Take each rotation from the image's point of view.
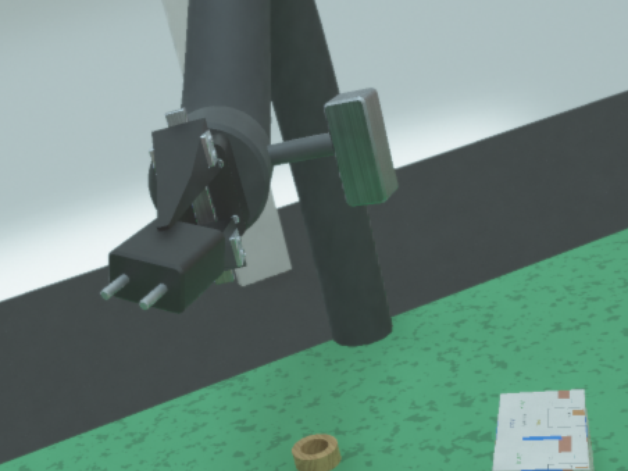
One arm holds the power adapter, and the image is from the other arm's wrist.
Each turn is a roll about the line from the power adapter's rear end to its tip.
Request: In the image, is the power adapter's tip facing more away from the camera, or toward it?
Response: Toward

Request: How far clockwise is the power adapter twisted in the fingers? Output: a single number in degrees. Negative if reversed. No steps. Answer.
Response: 19
